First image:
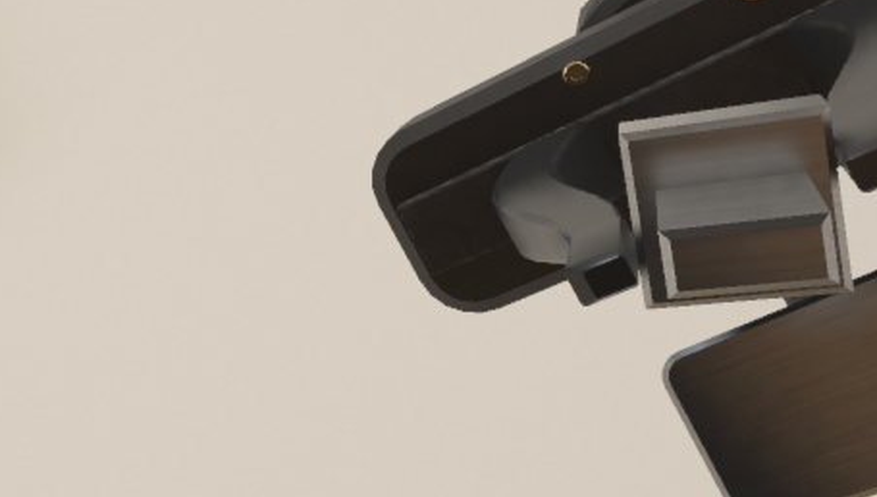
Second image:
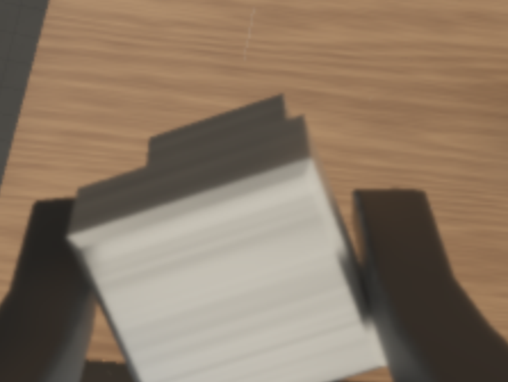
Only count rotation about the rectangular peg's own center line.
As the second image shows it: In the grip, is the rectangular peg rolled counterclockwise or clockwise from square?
counterclockwise

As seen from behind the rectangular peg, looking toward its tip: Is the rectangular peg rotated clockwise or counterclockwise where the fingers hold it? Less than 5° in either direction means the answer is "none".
counterclockwise

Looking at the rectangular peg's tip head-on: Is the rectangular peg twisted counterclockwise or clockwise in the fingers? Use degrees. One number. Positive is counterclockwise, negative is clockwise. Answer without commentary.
-18.3
